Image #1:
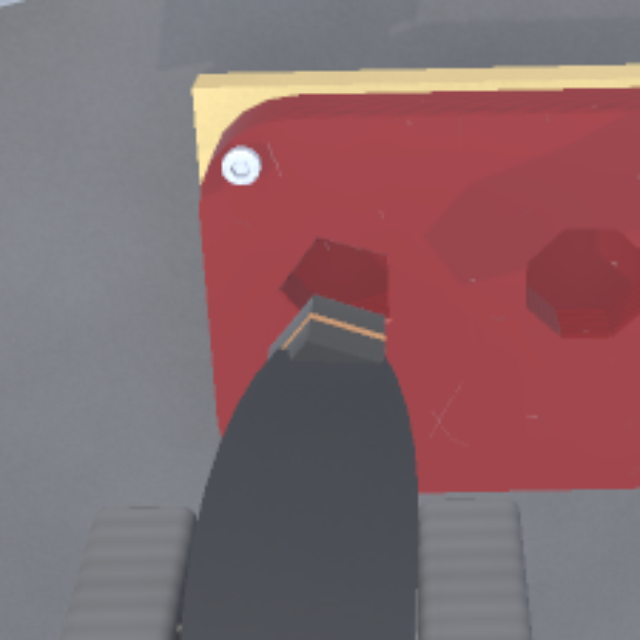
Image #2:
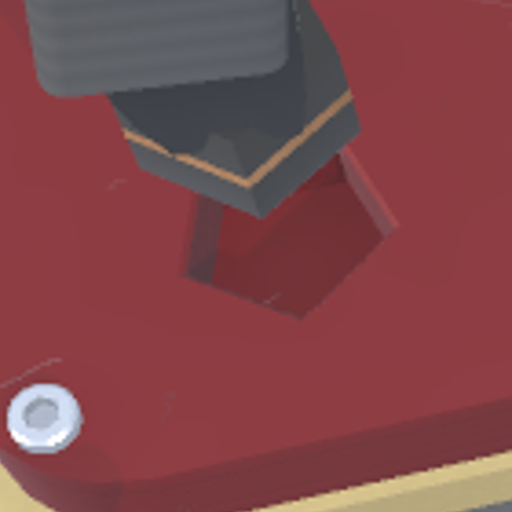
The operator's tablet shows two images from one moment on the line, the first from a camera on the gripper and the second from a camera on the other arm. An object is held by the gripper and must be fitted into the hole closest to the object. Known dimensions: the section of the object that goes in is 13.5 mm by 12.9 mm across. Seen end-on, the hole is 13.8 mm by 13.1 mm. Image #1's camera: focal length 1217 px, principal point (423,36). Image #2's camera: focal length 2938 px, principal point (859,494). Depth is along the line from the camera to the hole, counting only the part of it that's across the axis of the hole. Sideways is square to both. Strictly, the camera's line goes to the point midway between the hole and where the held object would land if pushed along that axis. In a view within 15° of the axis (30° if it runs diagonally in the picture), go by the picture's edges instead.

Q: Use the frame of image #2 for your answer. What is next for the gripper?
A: Twist the object 3° anticlockwise, as seen from its back end. Then push it straight in.
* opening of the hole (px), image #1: (340,290)
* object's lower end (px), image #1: (333,345)
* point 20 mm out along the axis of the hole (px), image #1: (329,388)
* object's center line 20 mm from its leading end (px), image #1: (321,461)
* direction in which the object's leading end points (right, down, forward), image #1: [-0.01, -0.32, 0.95]
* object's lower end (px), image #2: (248,124)
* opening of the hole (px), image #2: (283,219)
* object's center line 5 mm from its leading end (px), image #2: (233,81)
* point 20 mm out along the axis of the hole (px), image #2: (222,53)
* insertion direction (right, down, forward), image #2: [0.00, 0.40, 0.91]
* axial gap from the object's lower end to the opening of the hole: 12 mm
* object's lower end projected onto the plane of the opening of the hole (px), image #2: (283,219)
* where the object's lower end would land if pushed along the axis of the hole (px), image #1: (339,290)
